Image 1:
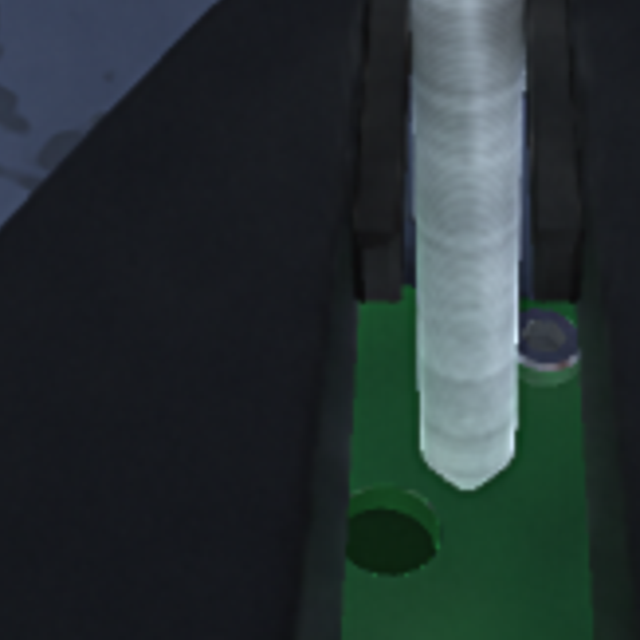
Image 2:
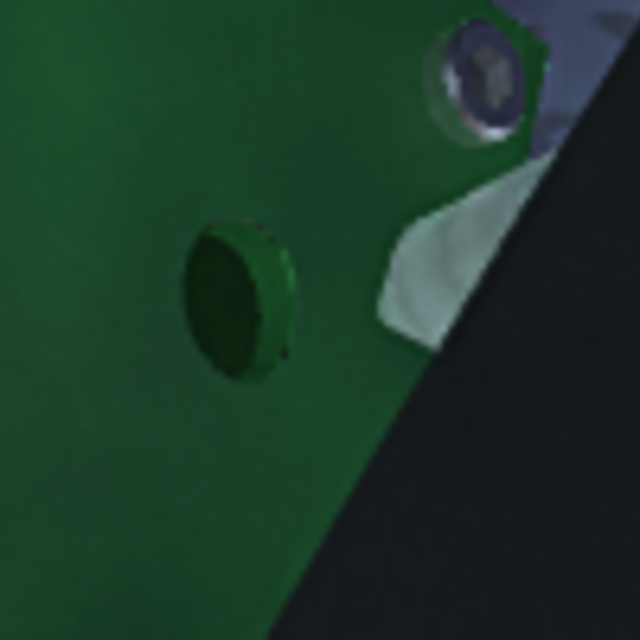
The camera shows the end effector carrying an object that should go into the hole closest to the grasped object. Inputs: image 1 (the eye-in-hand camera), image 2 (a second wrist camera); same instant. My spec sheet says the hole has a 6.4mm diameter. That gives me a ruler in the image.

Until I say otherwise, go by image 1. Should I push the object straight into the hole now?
Not yet. Tilt the object's rear end 8° right, pivoting on its leading end. Move the object 4 mm left and 1 mm toward the camera. Then guide it straight in.
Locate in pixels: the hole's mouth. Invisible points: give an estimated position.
[388, 528]
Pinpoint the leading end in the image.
[467, 480]
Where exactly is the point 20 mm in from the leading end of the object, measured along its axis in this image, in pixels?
[467, 230]
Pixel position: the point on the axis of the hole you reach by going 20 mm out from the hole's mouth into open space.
[430, 294]
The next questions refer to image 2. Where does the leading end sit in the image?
[392, 309]
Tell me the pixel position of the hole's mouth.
[241, 297]
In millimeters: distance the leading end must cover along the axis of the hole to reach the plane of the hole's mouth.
5 mm
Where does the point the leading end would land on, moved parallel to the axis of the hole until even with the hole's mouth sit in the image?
[310, 338]
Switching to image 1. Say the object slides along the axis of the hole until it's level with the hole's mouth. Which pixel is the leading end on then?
[456, 532]
